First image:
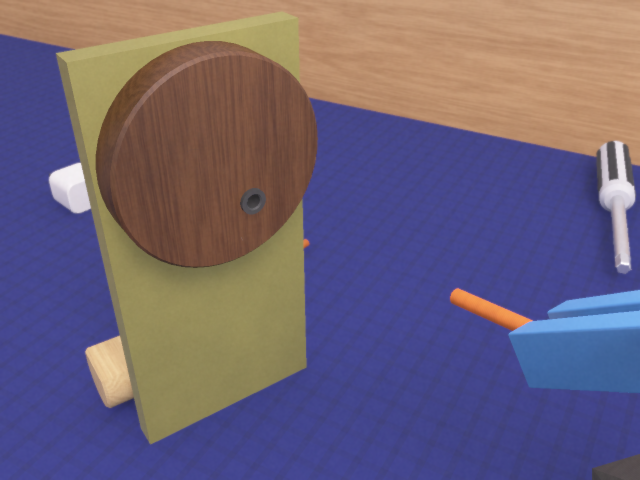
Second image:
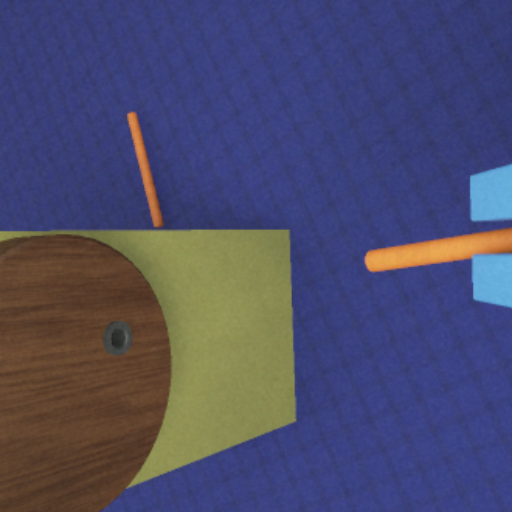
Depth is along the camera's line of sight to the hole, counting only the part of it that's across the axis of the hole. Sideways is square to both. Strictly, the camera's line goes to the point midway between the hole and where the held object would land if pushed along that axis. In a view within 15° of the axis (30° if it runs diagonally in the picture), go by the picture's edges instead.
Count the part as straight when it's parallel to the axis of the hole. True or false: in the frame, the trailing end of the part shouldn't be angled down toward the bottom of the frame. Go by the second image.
False
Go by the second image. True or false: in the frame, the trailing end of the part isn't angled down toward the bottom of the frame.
True
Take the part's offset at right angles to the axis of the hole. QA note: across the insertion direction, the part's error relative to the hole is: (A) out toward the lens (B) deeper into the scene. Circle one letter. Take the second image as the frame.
A
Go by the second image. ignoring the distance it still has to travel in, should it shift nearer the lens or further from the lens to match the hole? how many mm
further from the lens, 1.6 mm
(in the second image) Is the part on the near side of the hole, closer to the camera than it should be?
Yes
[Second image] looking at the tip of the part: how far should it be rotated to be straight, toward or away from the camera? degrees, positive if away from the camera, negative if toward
-8°
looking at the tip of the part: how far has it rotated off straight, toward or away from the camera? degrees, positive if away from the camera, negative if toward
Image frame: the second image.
+8°
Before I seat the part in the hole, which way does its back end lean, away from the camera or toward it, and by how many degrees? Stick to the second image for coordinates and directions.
Toward the camera, by 8 degrees.
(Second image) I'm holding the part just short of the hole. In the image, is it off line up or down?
up
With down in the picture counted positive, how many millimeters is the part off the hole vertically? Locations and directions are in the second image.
-21.1 mm
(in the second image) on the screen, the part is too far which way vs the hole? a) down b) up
b
